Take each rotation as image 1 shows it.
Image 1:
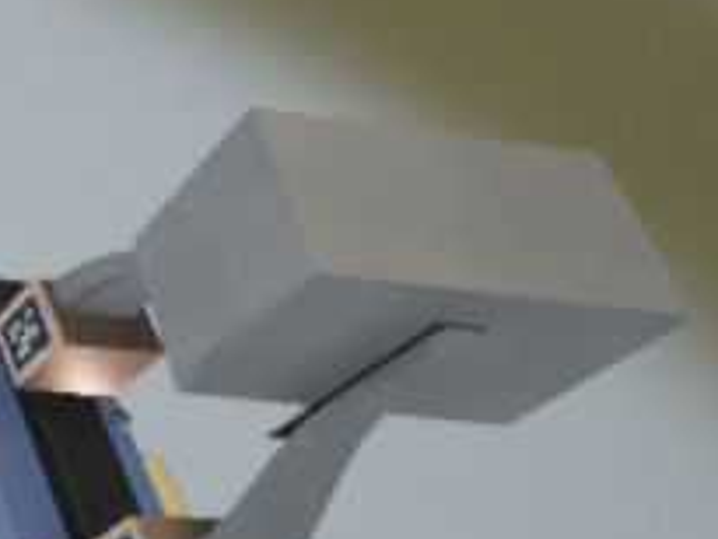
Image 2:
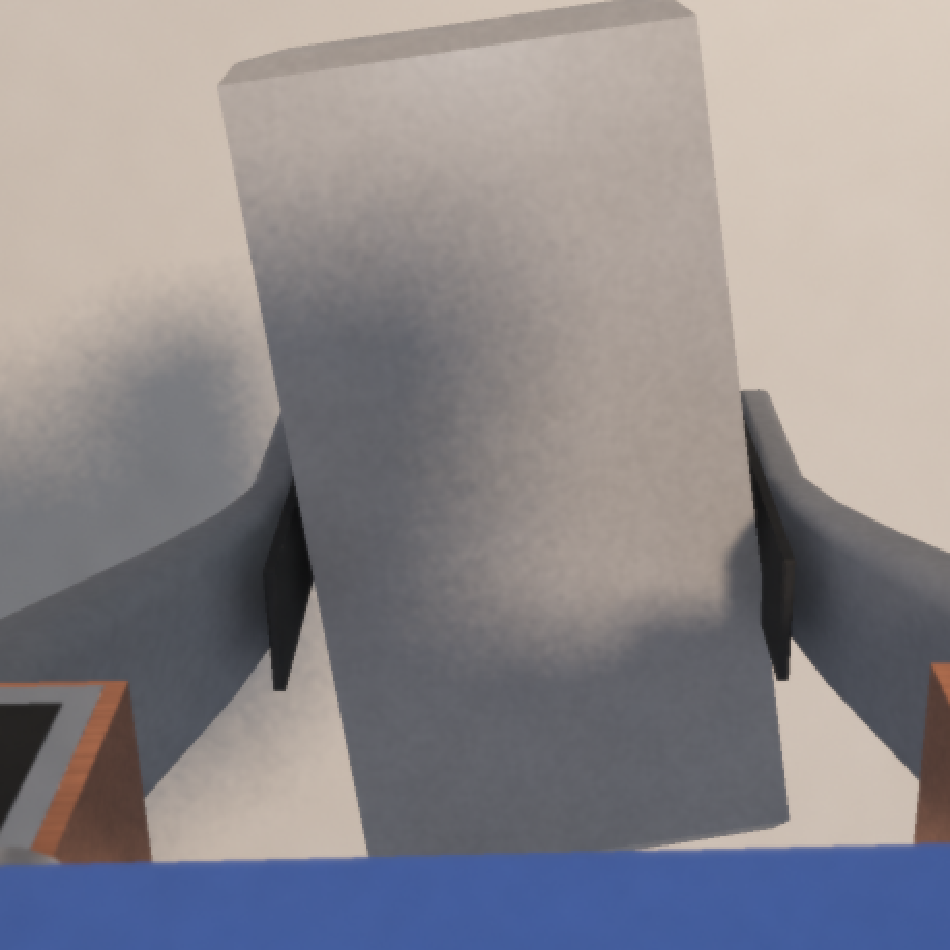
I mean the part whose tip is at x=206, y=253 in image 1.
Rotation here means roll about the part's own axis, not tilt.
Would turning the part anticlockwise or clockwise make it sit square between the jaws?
Anticlockwise
